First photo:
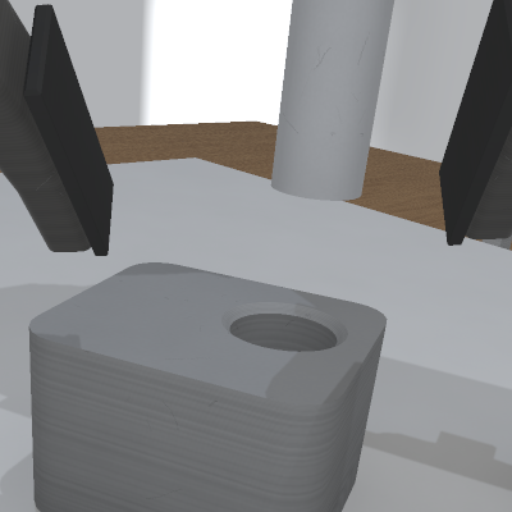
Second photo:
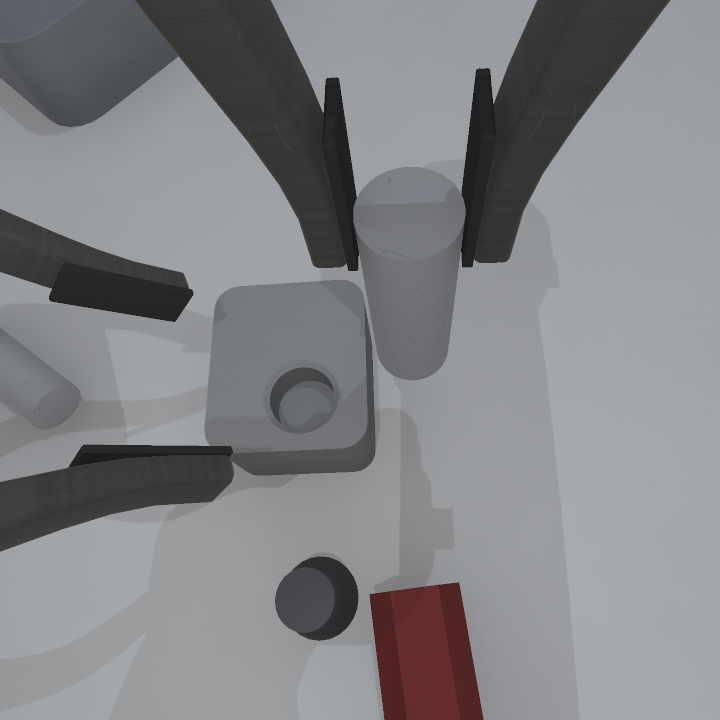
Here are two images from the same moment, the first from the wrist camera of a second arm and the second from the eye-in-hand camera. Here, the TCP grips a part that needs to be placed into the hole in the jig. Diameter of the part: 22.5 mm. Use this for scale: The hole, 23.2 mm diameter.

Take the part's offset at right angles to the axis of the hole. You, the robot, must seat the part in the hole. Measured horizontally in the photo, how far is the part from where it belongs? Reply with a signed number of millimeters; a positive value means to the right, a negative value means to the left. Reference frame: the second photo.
+40 mm
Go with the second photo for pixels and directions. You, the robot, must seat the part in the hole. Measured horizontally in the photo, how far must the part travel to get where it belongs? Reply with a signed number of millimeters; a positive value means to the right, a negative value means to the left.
-40 mm
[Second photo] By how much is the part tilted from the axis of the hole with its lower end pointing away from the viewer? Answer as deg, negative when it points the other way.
0.2
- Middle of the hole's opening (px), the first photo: [284, 325]
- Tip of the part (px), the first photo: [315, 189]
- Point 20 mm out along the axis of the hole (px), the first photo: [296, 234]
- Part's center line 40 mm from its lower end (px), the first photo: [341, 12]
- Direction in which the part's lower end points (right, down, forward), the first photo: [-0.08, 0.89, 0.44]
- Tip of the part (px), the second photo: [412, 346]
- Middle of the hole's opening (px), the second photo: [300, 396]
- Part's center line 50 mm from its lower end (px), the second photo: [410, 263]
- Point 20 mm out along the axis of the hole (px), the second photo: [289, 376]
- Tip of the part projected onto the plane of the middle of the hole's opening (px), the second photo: [412, 370]
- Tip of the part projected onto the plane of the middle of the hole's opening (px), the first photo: [304, 270]
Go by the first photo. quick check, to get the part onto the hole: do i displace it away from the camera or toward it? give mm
toward the camera, 40 mm
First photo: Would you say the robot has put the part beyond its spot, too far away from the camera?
Yes
